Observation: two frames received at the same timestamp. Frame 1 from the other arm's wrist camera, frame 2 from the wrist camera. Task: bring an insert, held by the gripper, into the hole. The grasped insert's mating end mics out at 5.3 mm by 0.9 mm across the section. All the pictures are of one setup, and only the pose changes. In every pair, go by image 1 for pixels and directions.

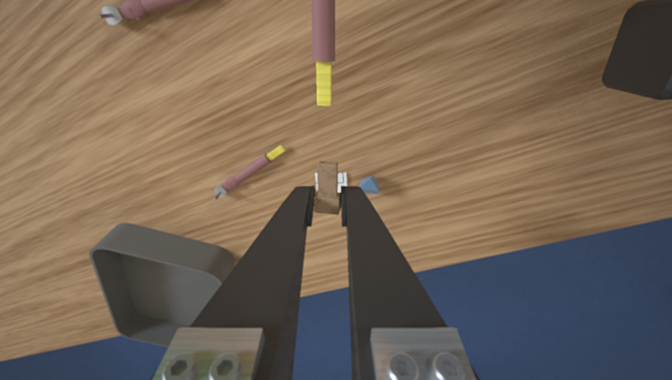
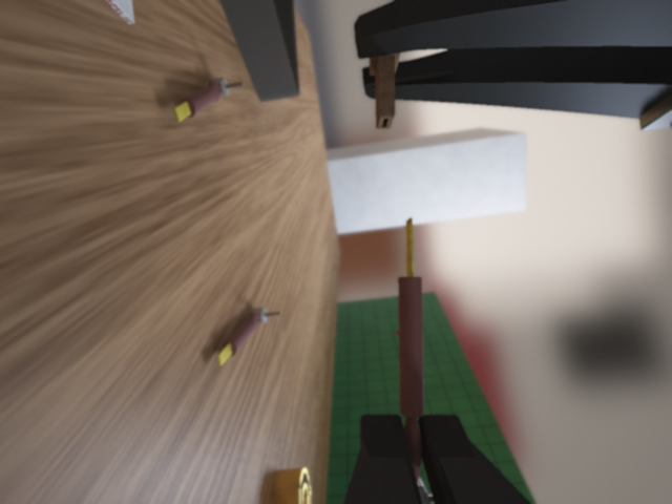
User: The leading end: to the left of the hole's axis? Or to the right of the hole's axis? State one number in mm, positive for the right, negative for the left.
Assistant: -1.2
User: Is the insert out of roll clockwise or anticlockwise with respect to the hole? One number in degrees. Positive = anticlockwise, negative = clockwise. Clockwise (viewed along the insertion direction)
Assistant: 0.0
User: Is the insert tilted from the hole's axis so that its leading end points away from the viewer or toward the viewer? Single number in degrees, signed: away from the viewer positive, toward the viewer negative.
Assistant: 0.0
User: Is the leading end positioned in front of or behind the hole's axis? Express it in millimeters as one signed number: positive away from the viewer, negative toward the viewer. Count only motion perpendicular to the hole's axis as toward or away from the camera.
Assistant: -5.8
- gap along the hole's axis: 25.3 mm

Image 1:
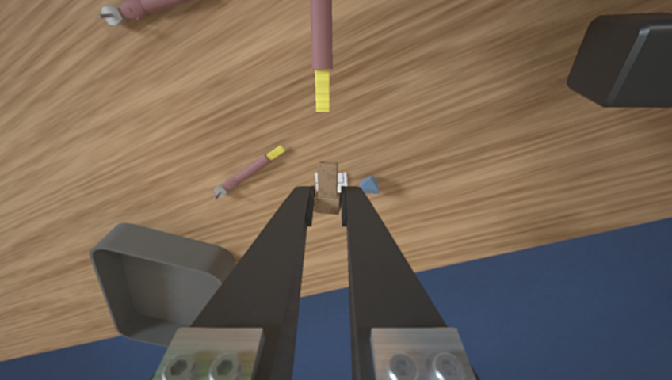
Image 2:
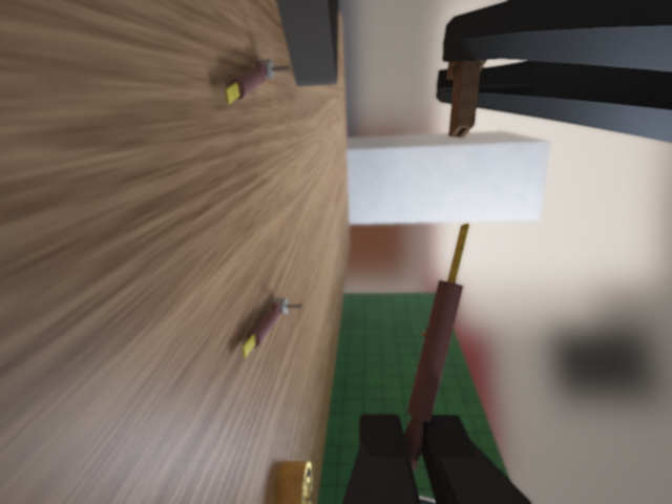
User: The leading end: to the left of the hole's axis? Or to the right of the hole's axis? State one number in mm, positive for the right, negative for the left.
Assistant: -1.7
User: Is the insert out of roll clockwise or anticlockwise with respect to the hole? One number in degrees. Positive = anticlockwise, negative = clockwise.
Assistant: 0.0
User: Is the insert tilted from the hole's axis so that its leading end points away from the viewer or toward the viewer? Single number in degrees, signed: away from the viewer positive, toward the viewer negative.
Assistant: -8.0
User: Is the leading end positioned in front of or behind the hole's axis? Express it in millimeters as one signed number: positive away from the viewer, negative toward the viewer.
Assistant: -3.2
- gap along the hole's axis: 22.4 mm

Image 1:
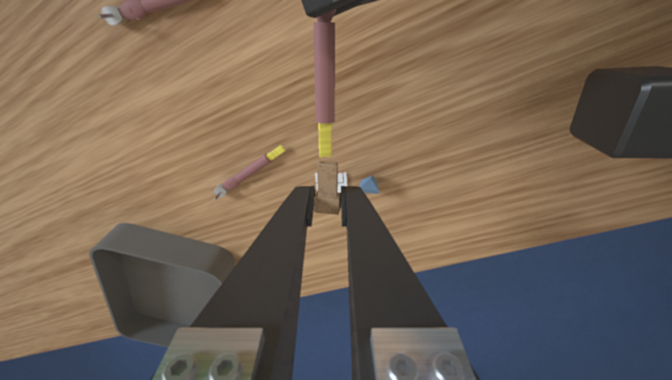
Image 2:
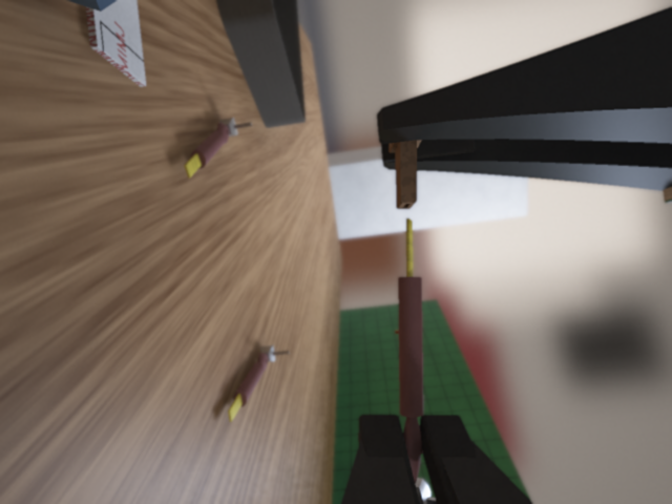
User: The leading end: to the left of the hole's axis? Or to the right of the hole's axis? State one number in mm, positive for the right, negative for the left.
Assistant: -0.9
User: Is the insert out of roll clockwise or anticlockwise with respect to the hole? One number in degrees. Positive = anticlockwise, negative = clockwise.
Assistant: 21.0
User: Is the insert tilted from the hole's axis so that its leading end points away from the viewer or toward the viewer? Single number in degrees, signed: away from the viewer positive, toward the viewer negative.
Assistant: 0.0
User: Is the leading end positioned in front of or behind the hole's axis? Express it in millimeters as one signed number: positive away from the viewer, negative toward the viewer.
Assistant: -0.7
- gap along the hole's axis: 3.2 mm

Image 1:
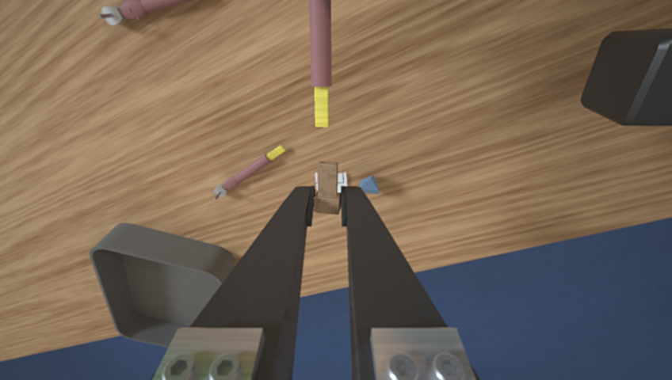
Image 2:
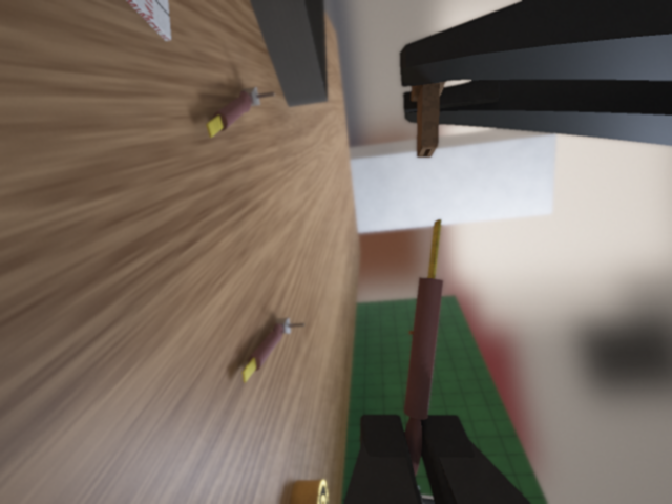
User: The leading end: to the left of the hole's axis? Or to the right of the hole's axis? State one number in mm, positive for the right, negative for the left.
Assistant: -2.2
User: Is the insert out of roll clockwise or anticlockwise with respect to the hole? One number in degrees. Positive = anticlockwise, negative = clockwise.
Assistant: -2.4
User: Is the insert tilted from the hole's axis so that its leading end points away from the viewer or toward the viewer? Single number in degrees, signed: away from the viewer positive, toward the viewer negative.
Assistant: -5.2
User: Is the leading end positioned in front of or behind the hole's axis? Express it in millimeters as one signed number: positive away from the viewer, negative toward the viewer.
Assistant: -3.0
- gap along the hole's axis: 16.6 mm

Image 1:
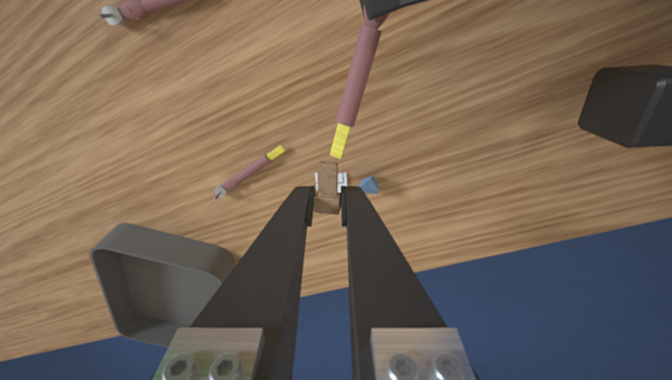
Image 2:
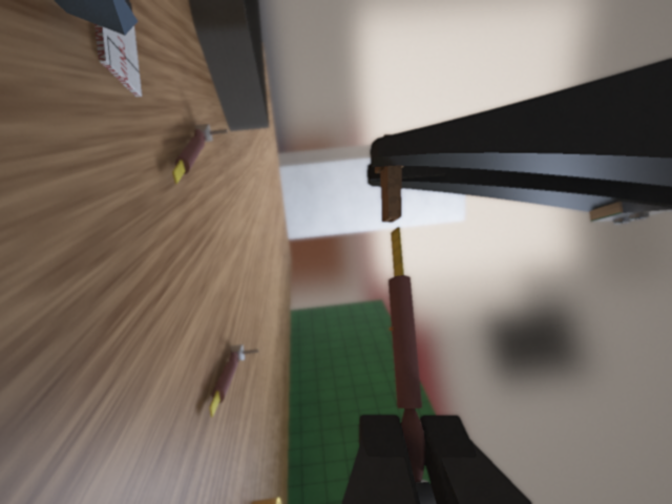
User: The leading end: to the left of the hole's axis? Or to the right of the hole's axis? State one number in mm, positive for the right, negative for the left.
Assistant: 3.4
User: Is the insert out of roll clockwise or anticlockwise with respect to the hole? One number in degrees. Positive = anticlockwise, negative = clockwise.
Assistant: -11.0
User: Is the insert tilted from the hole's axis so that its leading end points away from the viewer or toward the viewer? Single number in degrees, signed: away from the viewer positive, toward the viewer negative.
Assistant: 2.3
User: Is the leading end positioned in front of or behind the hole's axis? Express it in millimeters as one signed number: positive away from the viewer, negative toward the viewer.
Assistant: -0.8
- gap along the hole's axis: 3.2 mm
